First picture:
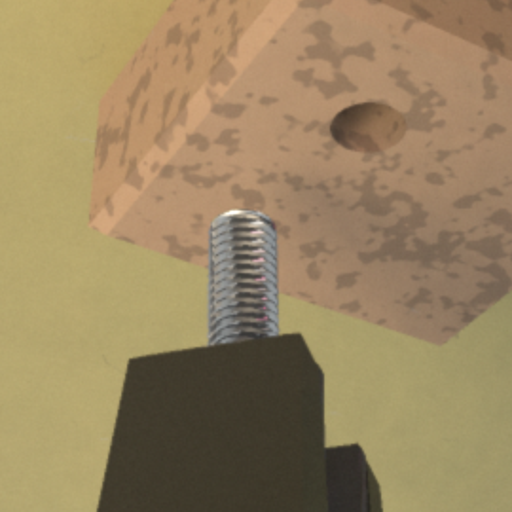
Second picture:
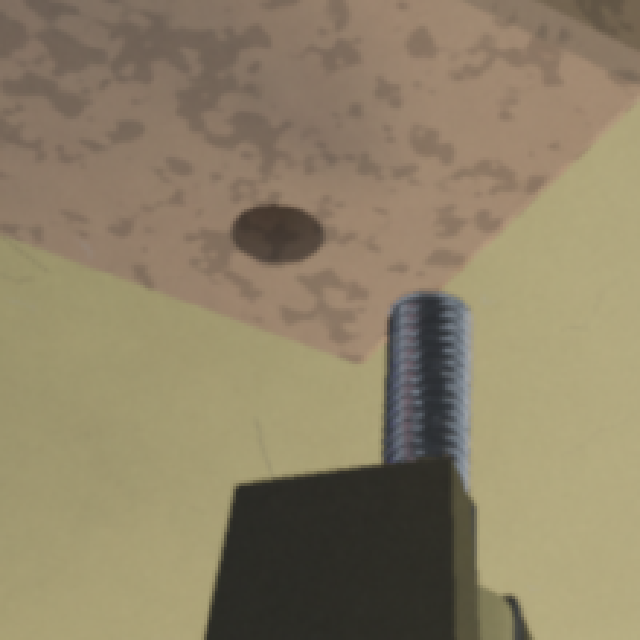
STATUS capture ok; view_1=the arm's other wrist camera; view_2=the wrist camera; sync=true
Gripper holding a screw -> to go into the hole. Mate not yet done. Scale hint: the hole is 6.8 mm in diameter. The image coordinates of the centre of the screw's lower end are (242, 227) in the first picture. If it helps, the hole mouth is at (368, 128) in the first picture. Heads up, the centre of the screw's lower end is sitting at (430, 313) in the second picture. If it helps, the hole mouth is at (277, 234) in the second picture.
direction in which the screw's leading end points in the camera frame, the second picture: [0.01, -0.85, 0.53]
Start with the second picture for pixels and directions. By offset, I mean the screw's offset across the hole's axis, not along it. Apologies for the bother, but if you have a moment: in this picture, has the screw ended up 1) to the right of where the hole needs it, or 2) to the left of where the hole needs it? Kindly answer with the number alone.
1
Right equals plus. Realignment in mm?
-10.9 mm
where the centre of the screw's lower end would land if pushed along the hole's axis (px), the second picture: (430, 213)
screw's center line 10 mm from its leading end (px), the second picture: (426, 436)
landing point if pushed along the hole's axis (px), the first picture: (244, 148)
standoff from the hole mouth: 8.8 mm
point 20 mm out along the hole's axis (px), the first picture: (374, 318)
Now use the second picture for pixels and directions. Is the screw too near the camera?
Yes
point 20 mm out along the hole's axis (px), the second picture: (263, 470)
